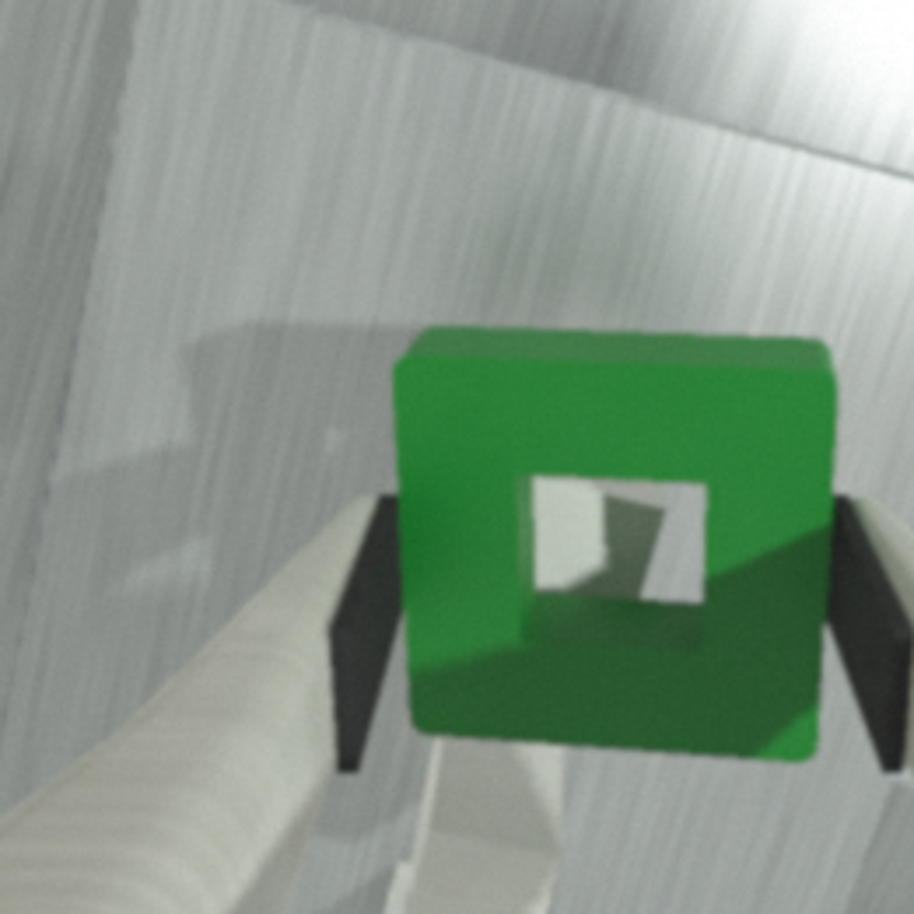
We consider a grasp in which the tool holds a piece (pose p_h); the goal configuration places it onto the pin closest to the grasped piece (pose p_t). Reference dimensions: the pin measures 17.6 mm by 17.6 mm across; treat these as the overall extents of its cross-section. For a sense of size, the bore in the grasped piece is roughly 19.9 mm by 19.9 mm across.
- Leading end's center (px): (619, 520)
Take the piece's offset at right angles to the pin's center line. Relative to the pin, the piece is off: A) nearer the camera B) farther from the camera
A
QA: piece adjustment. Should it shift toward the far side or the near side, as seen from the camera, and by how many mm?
Far side, 6.8 mm
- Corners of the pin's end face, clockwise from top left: (525, 474), (666, 509), (627, 639), (489, 605)
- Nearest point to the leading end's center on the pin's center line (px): (578, 578)
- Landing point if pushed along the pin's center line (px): (617, 502)
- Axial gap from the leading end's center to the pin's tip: 6.0 mm
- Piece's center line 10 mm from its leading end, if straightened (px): (624, 554)
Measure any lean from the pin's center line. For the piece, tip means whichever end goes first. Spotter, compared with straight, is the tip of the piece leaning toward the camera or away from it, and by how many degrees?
Toward the camera, 4°
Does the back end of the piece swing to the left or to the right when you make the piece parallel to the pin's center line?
Right
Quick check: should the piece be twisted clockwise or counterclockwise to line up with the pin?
clockwise
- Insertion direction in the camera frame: [-0.02, -0.22, 0.98]
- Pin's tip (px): (577, 558)
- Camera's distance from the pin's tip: 15.4 cm
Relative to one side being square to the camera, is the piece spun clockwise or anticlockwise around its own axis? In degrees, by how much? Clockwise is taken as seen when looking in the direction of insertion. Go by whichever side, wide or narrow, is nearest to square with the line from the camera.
11 degrees anticlockwise
